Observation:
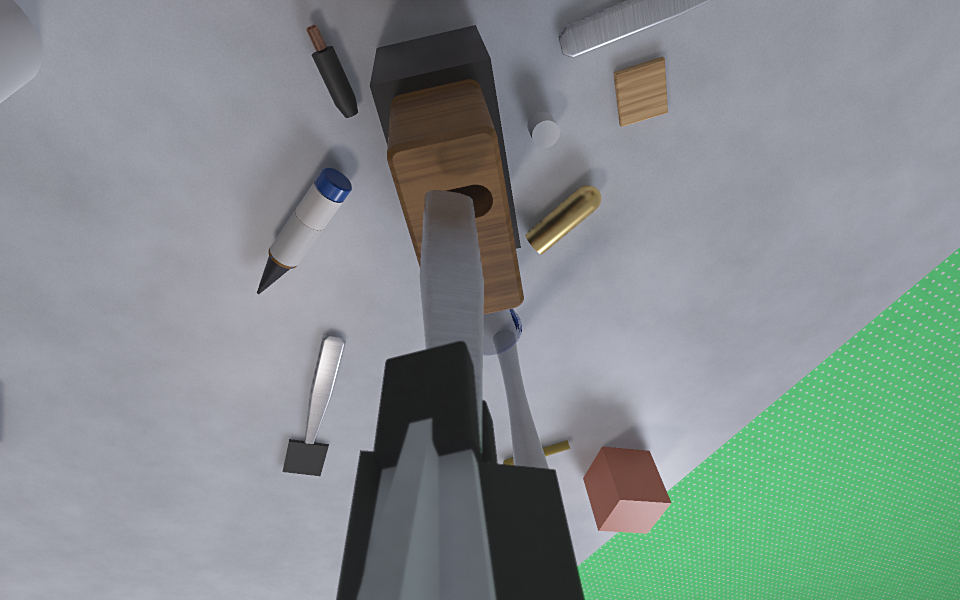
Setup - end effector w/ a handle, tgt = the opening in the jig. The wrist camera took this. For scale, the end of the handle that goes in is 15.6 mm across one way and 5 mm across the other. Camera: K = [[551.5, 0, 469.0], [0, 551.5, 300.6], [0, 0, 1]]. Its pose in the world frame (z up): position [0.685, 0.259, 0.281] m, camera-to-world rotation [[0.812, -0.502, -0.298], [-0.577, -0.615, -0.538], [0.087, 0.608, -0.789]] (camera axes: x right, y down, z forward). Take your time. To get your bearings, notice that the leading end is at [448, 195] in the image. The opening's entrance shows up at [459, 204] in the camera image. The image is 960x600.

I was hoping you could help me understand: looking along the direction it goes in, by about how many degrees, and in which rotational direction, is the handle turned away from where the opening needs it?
22° clockwise
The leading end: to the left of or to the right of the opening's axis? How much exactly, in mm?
left, 3.1 mm
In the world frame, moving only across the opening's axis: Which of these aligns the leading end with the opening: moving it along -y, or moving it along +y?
-y
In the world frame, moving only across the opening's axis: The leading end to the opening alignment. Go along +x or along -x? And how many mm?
-x, 0.8 mm
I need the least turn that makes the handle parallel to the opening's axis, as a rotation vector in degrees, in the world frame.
[6, -1, 0]
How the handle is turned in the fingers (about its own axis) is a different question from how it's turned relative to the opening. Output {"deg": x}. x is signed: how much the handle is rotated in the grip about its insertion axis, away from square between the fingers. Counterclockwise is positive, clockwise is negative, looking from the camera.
{"deg": -26}
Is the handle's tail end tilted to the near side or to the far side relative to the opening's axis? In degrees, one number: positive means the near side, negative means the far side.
6
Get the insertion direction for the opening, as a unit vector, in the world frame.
[0.00, 0.00, -1.00]
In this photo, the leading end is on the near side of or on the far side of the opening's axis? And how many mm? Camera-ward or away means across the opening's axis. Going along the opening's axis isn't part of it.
near side, 7.2 mm
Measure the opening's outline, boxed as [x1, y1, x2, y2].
[426, 184, 493, 224]
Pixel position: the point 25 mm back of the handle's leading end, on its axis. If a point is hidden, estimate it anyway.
[450, 227]
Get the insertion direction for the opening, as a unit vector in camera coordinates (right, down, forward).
[-0.09, -0.61, 0.79]
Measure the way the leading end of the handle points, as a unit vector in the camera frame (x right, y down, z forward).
[-0.05, -0.53, 0.85]
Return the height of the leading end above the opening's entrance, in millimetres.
6.5 mm
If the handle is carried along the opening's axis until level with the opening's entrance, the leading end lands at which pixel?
[447, 187]
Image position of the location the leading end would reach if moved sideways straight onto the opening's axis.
[460, 214]
